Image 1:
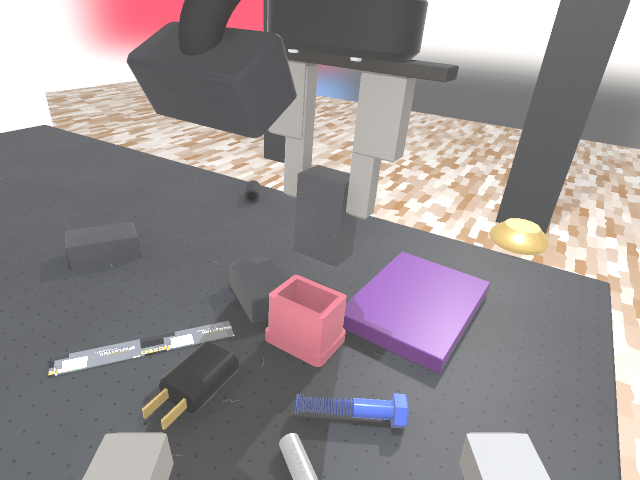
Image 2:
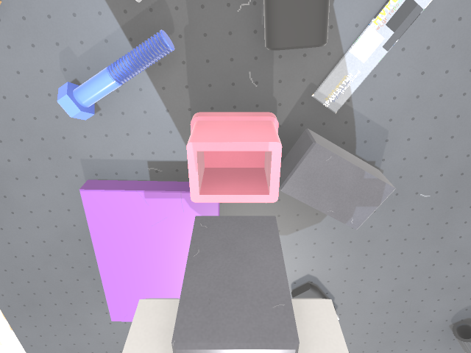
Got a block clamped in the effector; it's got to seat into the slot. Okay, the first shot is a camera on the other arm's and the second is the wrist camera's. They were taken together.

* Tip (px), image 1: x=323, y=254
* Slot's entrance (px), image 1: x=307, y=295
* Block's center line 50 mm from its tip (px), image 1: x=330, y=176
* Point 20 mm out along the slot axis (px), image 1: x=309, y=267
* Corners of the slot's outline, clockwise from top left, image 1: x=276, y=294, x=296, y=278, x=338, y=296, x=320, y=313
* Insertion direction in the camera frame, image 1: [-0.06, 0.86, 0.50]
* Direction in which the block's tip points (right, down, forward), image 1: [-0.07, 0.87, 0.49]
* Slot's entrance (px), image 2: x=234, y=173
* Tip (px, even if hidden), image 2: x=235, y=235
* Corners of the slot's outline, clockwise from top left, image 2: x=196, y=151, x=271, y=151, x=269, y=194, x=199, y=194
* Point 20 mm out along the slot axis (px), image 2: x=234, y=198
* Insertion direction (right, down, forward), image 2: [0.00, -0.46, 0.89]
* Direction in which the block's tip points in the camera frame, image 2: [0.00, -0.47, 0.88]
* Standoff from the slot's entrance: 21.8 mm
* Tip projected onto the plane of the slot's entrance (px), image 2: x=235, y=204
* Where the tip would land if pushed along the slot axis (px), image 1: x=320, y=283

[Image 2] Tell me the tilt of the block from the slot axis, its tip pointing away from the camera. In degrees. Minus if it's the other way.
-1.0

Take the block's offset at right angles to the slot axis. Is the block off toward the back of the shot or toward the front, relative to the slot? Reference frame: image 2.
Toward the back

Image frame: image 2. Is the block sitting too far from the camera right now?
Yes

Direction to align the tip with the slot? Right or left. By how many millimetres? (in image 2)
Left, 0.5 mm
